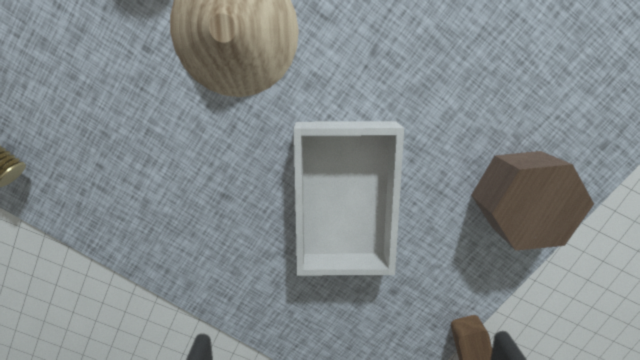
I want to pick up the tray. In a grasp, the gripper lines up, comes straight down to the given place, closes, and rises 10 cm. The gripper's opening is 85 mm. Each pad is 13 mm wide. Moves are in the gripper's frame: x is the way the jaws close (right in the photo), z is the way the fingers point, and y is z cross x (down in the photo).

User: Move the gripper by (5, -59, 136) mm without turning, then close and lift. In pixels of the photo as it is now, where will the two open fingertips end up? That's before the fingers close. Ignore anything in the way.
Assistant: (271, 103) and (414, 103)

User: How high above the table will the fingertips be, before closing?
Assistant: 9 mm

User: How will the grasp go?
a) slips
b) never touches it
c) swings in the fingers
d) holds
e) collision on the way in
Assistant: b
